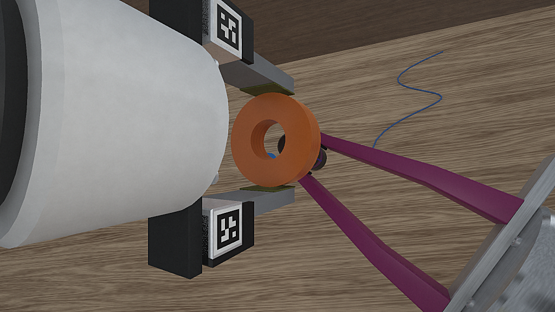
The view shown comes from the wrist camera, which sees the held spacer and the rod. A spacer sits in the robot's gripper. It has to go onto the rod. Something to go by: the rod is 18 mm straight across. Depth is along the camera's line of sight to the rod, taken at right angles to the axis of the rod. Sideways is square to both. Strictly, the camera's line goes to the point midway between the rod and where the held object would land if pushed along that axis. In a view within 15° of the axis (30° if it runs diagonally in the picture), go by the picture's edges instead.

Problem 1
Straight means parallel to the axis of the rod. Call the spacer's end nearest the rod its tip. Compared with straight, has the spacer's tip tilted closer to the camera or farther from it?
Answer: Farther from the camera.
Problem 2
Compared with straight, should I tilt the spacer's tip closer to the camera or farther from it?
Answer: Closer to the camera.
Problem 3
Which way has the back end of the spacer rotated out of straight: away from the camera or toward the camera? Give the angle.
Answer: Toward the camera, 5°
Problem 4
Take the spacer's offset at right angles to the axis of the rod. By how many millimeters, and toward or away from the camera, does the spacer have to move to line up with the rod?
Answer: 1.9 mm toward the camera.
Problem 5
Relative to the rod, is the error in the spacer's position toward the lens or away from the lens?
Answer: Away from the lens
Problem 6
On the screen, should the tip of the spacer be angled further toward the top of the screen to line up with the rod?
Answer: No
